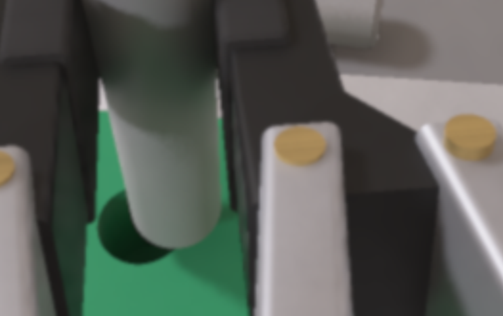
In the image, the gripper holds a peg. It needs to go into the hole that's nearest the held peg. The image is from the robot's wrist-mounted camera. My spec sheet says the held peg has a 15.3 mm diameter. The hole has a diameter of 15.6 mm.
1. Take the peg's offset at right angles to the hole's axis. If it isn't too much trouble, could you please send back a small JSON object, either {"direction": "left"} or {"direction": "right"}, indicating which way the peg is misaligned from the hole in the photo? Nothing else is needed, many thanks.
{"direction": "right"}
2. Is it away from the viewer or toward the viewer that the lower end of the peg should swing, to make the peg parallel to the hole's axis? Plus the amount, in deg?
Toward, 8.1°
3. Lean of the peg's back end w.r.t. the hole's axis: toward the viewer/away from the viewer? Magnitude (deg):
Toward, 8.1°
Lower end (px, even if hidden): [176, 208]
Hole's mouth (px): [141, 224]
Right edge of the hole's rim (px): [185, 215]
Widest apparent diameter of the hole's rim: 90 px
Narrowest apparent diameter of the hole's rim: 78 px
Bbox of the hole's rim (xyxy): [96, 185, 185, 264]
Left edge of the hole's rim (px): [97, 232]
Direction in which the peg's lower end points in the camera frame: [-0.02, 0.48, 0.88]
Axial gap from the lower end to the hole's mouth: 5 mm
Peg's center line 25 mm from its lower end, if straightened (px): [165, 129]
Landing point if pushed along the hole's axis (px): [178, 221]
